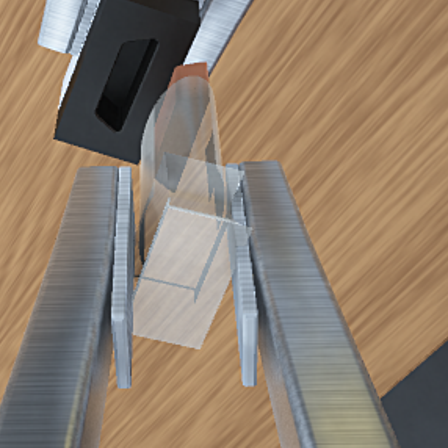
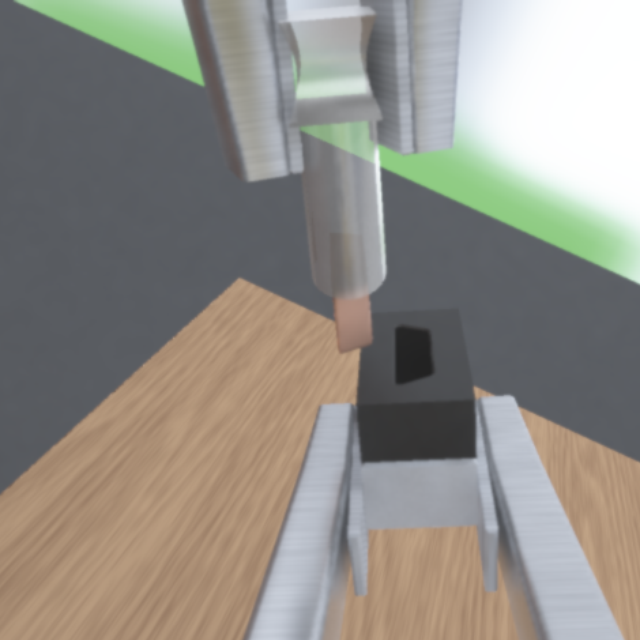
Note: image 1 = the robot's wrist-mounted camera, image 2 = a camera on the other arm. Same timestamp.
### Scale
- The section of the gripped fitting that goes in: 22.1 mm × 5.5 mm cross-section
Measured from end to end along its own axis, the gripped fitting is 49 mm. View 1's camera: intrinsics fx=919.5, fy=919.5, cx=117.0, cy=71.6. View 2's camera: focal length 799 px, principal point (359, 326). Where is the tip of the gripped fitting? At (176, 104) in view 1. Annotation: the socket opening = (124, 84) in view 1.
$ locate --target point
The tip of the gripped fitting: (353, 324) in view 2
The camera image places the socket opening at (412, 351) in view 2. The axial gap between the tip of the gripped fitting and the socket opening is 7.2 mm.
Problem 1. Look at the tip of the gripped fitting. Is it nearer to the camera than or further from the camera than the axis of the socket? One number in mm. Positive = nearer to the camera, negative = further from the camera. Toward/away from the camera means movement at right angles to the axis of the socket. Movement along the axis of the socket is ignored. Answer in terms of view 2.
3

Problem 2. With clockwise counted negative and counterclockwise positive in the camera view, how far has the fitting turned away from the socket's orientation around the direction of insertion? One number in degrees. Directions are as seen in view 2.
+4°

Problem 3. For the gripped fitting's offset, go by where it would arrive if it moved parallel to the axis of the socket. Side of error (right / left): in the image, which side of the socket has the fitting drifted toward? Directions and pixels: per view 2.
Left

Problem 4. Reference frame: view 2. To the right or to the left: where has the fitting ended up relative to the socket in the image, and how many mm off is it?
To the left, 10 mm

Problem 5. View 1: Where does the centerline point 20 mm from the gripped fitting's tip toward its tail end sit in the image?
(178, 165)

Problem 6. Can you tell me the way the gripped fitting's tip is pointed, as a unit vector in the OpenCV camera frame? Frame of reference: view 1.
[0.04, -0.50, 0.87]

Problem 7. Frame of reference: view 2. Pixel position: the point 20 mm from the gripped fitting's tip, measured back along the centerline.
(343, 210)

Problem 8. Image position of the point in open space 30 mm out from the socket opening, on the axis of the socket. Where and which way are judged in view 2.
(403, 183)

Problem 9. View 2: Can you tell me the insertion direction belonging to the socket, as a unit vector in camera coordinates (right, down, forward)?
[0.08, 0.91, 0.42]

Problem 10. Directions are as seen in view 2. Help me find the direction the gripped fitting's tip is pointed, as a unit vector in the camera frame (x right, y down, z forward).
[0.08, 0.91, 0.42]

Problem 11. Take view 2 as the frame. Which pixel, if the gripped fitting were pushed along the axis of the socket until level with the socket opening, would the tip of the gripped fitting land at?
(356, 362)

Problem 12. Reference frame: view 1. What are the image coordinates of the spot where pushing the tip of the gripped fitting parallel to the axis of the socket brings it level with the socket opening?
(175, 85)
